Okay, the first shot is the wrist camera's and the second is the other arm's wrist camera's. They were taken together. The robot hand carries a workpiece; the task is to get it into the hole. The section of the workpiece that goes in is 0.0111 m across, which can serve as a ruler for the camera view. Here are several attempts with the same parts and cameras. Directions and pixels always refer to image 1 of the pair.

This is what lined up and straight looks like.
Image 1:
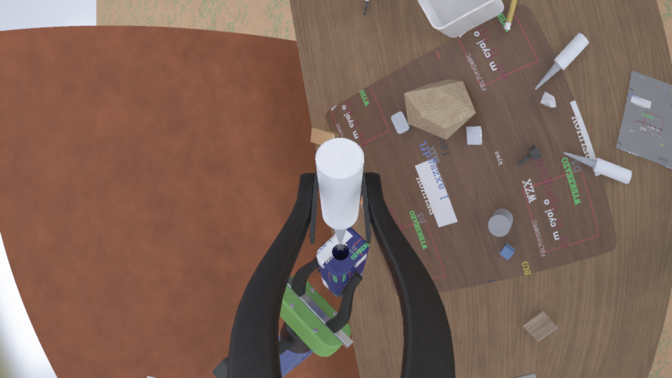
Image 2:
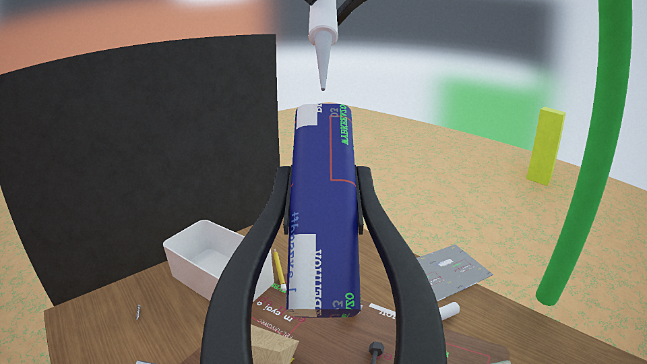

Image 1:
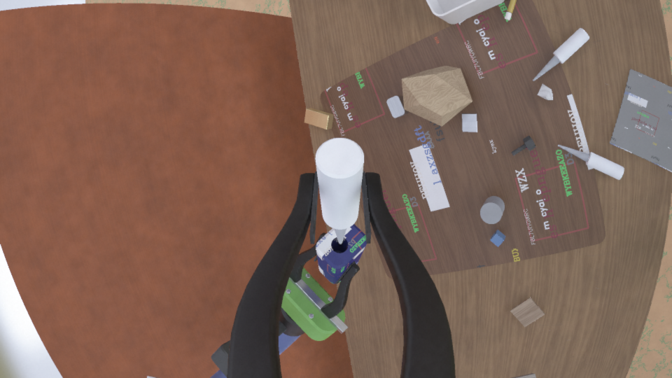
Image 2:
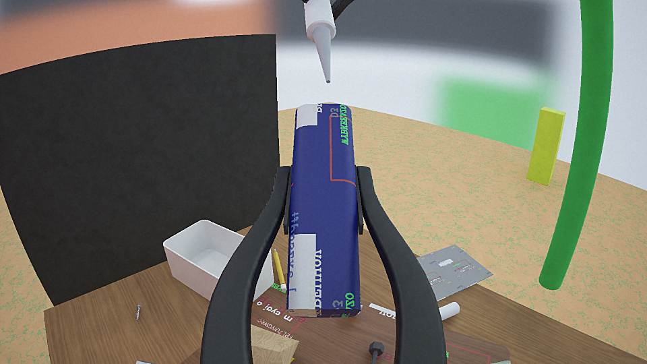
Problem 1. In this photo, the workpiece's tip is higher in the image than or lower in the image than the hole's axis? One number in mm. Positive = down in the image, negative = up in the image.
4
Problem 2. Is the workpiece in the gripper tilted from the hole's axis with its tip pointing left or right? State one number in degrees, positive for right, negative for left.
2
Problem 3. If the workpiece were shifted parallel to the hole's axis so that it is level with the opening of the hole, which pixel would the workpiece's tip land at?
(339, 250)

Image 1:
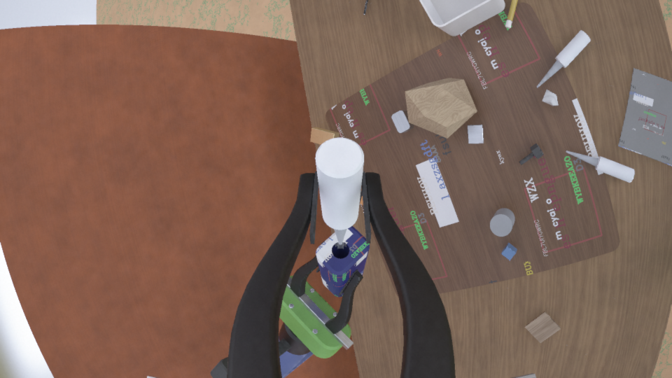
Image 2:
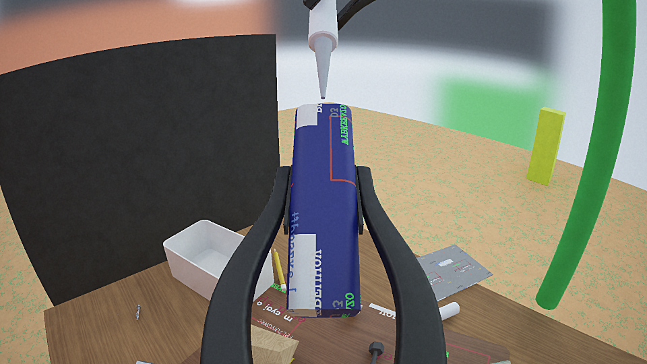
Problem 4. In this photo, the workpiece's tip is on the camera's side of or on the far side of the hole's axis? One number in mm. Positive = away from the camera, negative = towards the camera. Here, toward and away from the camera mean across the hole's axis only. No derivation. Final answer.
0
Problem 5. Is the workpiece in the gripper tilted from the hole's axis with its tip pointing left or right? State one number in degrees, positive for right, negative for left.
0
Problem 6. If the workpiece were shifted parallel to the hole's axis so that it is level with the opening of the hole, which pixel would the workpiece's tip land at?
(340, 250)
